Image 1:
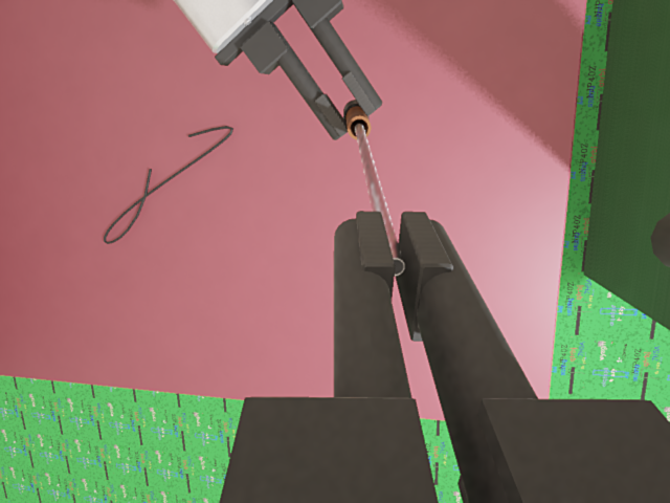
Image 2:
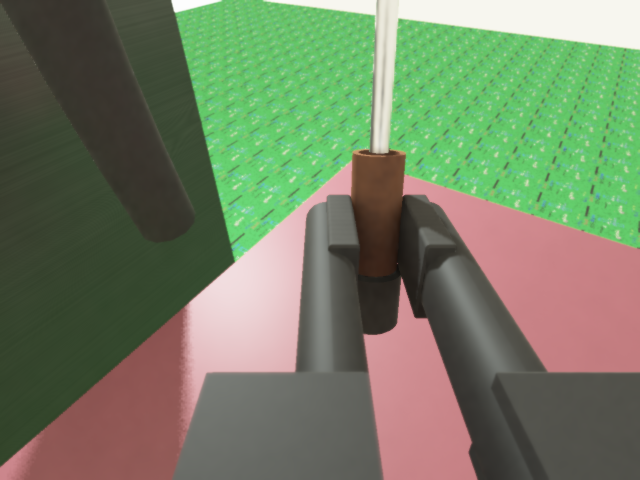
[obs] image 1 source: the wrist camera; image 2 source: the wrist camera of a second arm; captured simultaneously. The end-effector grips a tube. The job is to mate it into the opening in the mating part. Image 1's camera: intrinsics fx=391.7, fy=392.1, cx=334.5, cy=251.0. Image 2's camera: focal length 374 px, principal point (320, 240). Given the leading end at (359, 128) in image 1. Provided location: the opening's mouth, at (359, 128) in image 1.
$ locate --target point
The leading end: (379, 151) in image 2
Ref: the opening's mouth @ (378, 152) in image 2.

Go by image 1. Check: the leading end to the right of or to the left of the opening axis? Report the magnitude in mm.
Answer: 0 mm
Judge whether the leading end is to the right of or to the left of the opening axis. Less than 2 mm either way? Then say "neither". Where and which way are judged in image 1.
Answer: neither
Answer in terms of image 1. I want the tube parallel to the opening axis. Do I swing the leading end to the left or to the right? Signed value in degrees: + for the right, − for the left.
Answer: 0
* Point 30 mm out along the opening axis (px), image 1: (362, 141)
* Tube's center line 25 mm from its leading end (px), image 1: (362, 139)
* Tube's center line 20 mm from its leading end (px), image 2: (384, 62)
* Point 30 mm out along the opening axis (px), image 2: (386, 12)
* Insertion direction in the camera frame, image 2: [0.00, 0.93, 0.37]
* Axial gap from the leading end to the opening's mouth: 0 mm
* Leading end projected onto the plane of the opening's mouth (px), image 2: (378, 152)
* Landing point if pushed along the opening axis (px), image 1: (359, 128)
